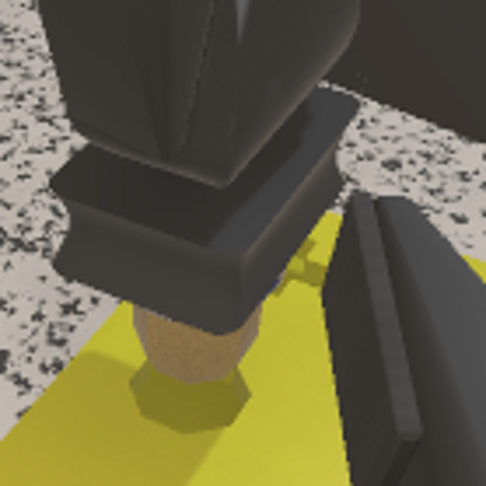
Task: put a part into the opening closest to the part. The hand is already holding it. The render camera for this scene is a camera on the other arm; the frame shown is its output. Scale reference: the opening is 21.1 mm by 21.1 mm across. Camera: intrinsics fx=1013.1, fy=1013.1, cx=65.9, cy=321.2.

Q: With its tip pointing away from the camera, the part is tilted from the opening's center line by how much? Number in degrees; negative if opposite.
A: -0.5
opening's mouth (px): (189, 388)
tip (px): (192, 351)
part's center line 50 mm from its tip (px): (215, 106)
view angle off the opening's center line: 43.6 deg
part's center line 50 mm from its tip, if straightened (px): (215, 107)
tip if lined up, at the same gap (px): (192, 352)
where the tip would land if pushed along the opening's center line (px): (189, 387)
